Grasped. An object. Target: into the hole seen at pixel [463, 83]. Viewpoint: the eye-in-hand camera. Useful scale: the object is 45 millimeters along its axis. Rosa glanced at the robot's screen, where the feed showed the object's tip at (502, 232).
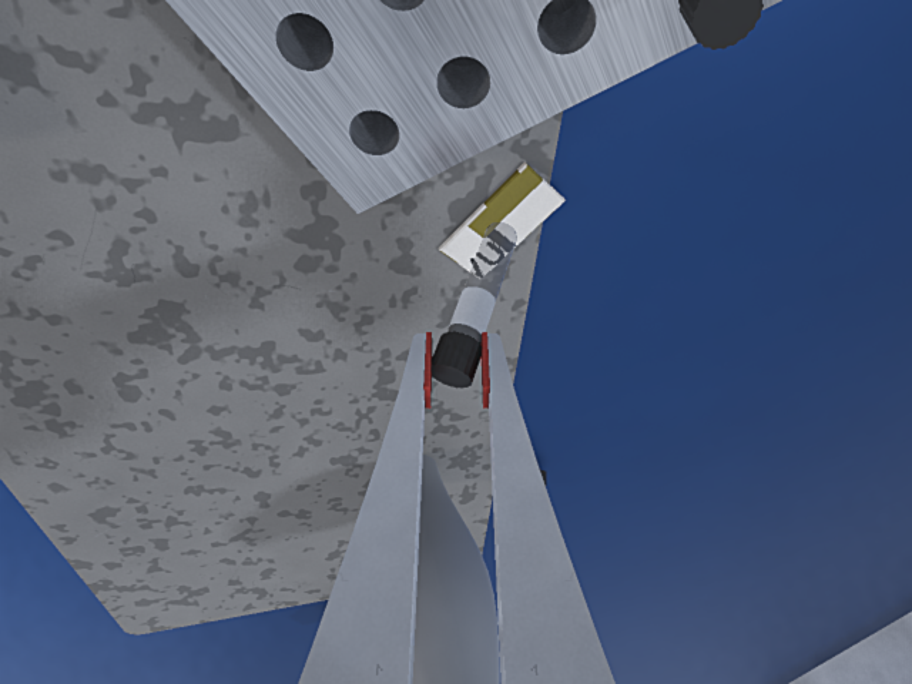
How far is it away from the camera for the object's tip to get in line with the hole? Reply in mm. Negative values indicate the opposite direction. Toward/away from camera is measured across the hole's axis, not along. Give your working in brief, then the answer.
Leading end at (502, 232), hole at (463, 83)
Gap along the axis ≈ 2.4 mm
Pushed straight in, it lands at (502, 226)
Its miss has a component of 143.6 px away from the camera
Scale that way ≈ 3.52 px/mm
Offset = 143.6 / 3.52 = 40.8 mm
Final answer: -40.8
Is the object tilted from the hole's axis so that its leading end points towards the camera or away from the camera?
Towards
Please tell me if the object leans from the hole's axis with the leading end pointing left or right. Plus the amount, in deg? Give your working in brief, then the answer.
Leading end at (502, 232)
30 mm back along its center line: (469, 323)
If it were straight, that would be at (508, 316)
The difference has a component of 39.7 px left
At about 4.16 px/mm, that's 39.7 / 4.16 = 9.5 mm
Its tail end leans asin(9.5 / 30) = 18° that way, so its leading end points right
Final answer: Right, 18°
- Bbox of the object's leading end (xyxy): [488, 222, 516, 242]
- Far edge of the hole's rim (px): (465, 108)
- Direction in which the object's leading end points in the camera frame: [0.31, -0.83, 0.47]
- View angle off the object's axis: 51°
